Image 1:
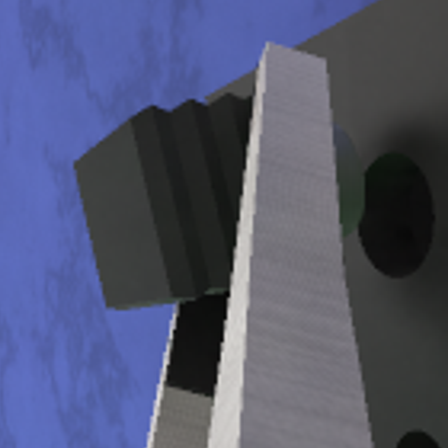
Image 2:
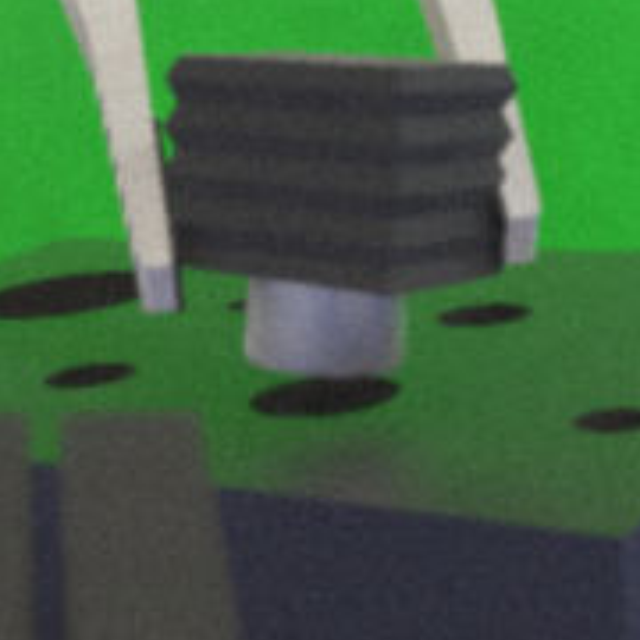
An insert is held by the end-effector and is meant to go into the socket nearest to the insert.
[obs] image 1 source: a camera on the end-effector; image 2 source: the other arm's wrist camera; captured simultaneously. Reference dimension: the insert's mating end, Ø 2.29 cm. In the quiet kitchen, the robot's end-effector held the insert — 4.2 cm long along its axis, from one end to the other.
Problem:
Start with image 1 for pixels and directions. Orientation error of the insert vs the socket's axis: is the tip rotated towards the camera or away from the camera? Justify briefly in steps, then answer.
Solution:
If it were straight, the insert would be seen about 55° from end-on
It's seen about 59° from end-on
Its back end leans 59 - 55 = 4° away from the camera, so its tip points towards the camera
=> Towards
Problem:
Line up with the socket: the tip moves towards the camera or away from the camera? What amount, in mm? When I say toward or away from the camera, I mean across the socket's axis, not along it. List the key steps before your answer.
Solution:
Image 1: tip at (331, 177), socket at (393, 215)
Image 2: tip at (323, 361), socket at (324, 395)
Let g be the gap along the axis, d the offset away from image 1's camera, and s the offset downward in image 1
s ≈ -7.5 mm
In image 1 it looks 10.9 mm out along the axis: 0.78 g + 0.62 d + 0.02 s = 10.9
In image 2 it looks 4.9 mm out along the axis: 0.96 g - 0.19 d + 0.2 s = 4.9
Solving: g = 8.2 mm, d = 7.6 mm
=> 7.6 mm towards
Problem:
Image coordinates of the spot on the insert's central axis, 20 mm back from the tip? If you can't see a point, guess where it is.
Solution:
(235, 197)
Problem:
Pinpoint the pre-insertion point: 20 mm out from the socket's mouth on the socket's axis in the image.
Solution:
(301, 220)
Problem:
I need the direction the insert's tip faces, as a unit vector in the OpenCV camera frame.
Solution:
[0.89, -0.17, 0.42]
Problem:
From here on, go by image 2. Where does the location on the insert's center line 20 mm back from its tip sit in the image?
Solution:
(332, 221)
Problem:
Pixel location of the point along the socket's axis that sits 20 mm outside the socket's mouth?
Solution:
(312, 265)
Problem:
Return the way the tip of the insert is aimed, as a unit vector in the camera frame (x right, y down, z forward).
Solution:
[-0.02, 0.95, 0.32]
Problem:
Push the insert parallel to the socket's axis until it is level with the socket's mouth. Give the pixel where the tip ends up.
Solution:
(328, 414)
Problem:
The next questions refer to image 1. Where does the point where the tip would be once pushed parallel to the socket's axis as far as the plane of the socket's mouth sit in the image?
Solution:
(367, 176)
